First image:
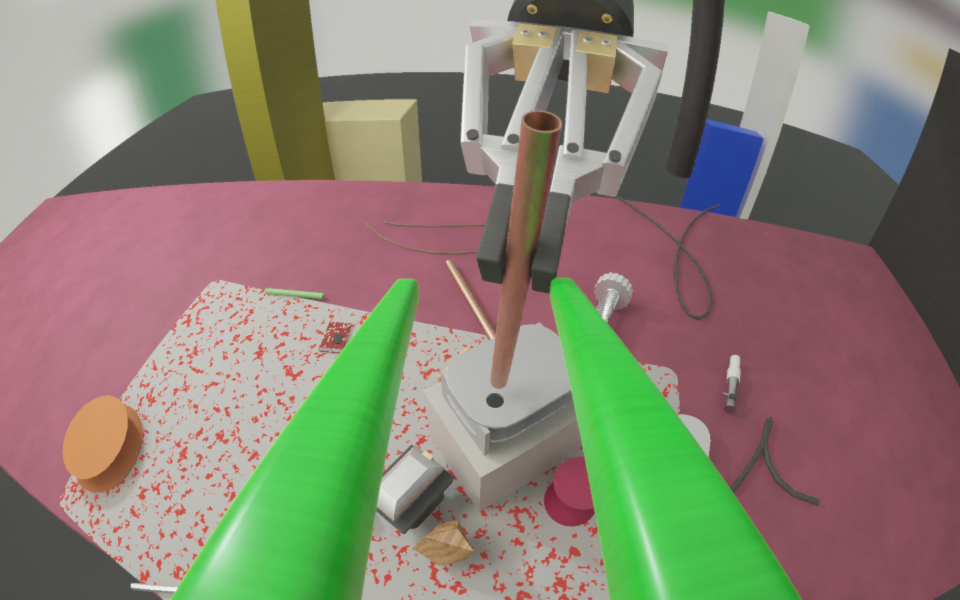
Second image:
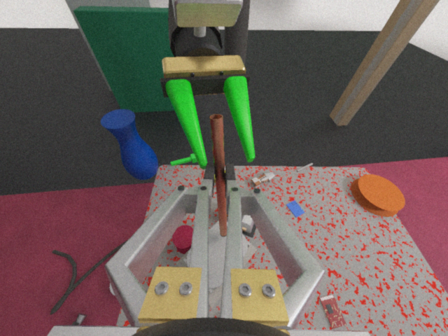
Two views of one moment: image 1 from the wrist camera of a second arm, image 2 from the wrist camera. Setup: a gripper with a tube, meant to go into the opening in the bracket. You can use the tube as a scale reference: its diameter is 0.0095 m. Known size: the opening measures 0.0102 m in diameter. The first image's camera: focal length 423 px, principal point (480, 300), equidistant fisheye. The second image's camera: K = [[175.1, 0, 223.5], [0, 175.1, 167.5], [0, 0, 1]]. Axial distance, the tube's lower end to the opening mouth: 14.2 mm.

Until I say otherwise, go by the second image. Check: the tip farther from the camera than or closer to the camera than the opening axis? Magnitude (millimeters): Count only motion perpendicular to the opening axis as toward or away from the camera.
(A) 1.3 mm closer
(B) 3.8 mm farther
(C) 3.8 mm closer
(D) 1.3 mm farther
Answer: C
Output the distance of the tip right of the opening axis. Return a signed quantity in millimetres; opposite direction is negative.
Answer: -0.1
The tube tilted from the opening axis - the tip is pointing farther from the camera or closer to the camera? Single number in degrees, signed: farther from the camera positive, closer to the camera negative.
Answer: -12
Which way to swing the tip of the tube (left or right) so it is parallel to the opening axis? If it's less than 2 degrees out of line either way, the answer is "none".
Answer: left
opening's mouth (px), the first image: (495, 400)
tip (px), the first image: (498, 380)
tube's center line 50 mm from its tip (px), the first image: (506, 338)
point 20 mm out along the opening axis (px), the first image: (496, 379)
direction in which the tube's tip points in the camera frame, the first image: [-0.03, 0.54, 0.84]
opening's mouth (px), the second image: (223, 233)
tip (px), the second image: (223, 232)
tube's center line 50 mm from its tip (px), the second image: (222, 208)
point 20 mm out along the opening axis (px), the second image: (224, 228)
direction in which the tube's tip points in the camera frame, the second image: [0.03, 0.77, 0.64]
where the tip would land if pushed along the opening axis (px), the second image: (223, 235)
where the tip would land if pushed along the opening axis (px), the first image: (497, 395)
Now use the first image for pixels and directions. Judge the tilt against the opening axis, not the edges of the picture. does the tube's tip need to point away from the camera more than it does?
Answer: no
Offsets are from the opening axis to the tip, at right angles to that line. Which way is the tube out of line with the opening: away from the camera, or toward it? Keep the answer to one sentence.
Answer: It is out of line away from the camera.
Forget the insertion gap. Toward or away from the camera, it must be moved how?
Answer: Toward the camera
